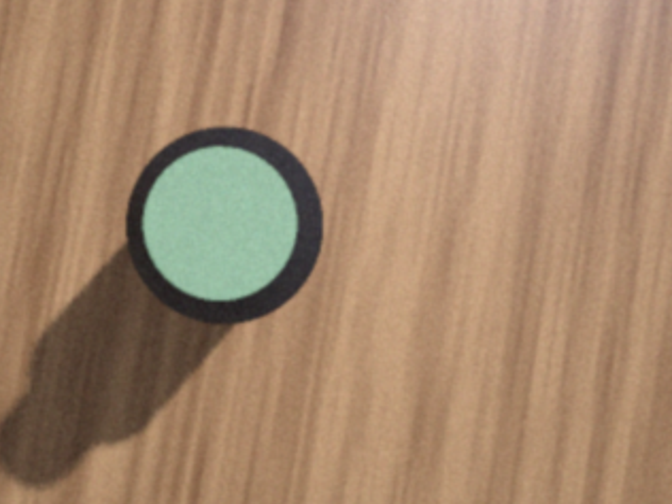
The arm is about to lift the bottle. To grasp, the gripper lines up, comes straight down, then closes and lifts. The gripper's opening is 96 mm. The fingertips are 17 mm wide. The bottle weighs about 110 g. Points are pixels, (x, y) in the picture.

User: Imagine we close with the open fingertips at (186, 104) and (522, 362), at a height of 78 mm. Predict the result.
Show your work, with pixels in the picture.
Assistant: Way in: clear.
The fingers overlap it by 30 mm from their tips.
They meet a corner or a slope.
That's too steep for friction to hold.
Answer: It slips out of the fingers as they lift.
